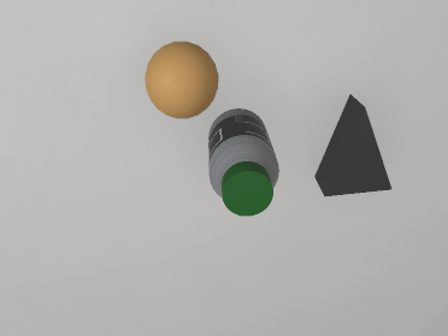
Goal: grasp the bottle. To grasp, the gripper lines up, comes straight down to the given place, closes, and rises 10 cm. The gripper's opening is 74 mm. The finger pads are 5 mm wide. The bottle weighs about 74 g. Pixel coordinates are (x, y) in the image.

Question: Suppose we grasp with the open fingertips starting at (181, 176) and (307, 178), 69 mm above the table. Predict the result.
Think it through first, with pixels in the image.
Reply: Way in: clear.
The fingers overlap it by 20 mm from their tips.
Width at the pads: 33 mm
Once gripped, the pads press on it about 30° from head-on.
Weight: about 74 g
Center of mass: (241, 158), 0 mm horizontally from the middle of where it's gripped
The pads can hold that.
Answer: It's held firmly, and lifts cleanly.
